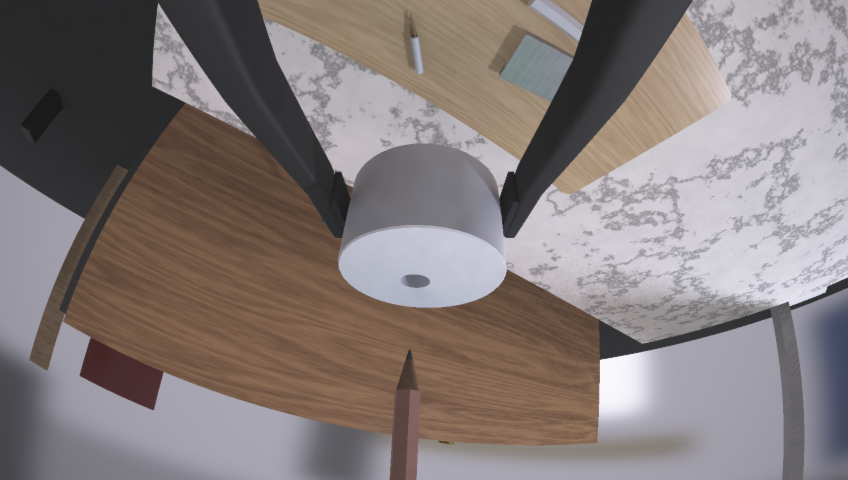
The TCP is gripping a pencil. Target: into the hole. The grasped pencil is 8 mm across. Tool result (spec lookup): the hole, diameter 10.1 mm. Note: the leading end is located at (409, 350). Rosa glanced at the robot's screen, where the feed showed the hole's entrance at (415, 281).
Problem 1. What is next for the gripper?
It's lined up and straight, so push it straight in.
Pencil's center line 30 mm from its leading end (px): (404, 448)
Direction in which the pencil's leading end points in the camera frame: [0.04, -0.84, 0.55]
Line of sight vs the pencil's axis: 75 deg
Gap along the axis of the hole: 24 mm
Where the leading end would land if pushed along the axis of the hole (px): (414, 280)
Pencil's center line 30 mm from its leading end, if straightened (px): (404, 448)
